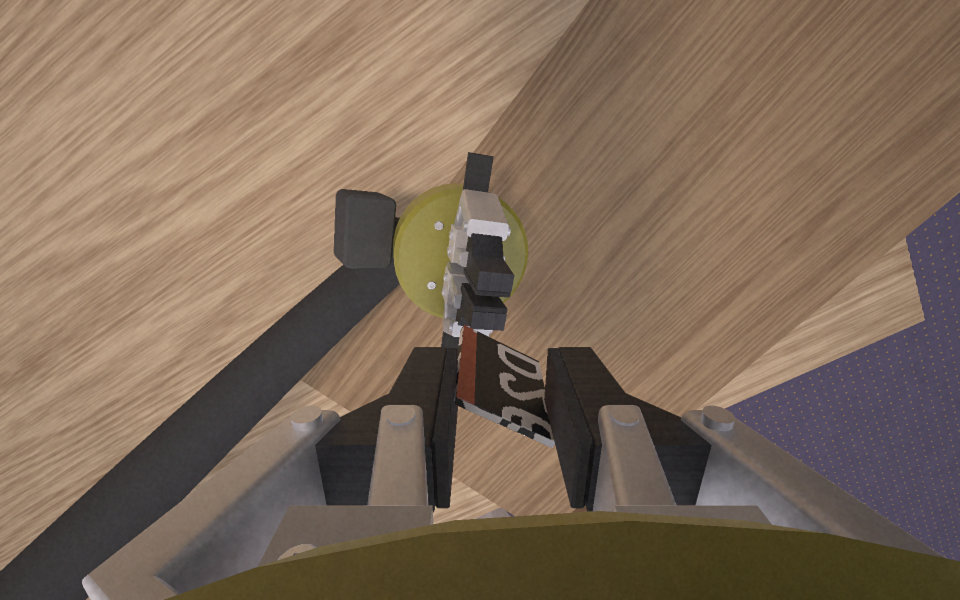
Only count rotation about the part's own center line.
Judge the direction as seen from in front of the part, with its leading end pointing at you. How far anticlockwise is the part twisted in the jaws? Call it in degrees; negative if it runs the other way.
29
